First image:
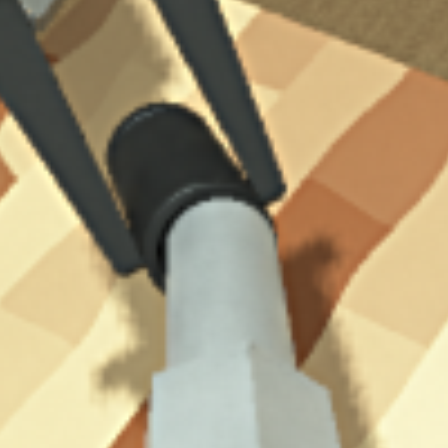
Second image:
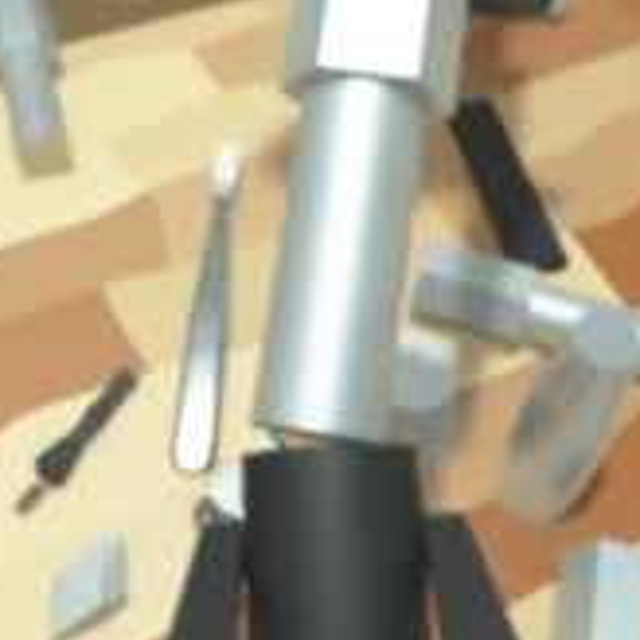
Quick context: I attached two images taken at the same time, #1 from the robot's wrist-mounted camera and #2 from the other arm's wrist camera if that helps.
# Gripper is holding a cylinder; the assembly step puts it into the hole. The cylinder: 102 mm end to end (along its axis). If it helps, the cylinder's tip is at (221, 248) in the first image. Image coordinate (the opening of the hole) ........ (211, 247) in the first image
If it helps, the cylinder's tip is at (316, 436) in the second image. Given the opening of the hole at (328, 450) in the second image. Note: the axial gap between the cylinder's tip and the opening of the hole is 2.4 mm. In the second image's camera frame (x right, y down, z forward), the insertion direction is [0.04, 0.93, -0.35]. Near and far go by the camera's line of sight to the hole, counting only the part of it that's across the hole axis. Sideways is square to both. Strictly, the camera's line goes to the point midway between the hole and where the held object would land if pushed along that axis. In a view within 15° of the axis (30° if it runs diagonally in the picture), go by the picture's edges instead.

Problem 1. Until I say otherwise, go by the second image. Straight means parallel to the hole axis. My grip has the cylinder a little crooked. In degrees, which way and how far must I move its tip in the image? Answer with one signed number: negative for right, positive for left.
-12°
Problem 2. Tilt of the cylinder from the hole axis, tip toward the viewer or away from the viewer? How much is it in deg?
0 deg
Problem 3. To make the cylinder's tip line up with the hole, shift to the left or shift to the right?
right
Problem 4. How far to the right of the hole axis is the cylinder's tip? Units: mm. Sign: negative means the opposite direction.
-1.8
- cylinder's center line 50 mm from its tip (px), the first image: (232, 388)
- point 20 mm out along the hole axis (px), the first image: (233, 288)
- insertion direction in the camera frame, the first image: [-0.19, -0.31, 0.93]
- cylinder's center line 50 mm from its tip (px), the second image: (357, 151)
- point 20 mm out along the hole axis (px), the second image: (321, 328)
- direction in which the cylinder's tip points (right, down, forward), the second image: [-0.16, 0.93, -0.34]
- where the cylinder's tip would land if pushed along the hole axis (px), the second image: (317, 451)
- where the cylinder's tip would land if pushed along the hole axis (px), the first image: (218, 243)
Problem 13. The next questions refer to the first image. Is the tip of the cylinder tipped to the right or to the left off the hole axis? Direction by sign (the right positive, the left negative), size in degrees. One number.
12
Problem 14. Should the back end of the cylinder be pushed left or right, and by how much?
Right, 12°
